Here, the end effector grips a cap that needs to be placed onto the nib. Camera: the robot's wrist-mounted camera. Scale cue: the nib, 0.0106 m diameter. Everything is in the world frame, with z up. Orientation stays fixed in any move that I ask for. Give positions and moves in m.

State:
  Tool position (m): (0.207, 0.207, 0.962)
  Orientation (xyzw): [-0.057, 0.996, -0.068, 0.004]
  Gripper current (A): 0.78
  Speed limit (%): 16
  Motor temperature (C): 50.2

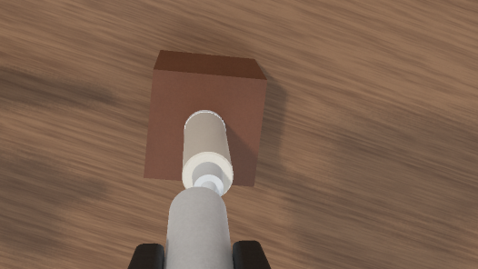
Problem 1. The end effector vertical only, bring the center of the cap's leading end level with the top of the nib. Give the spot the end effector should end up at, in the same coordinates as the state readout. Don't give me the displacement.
(0.207, 0.207, 0.936)
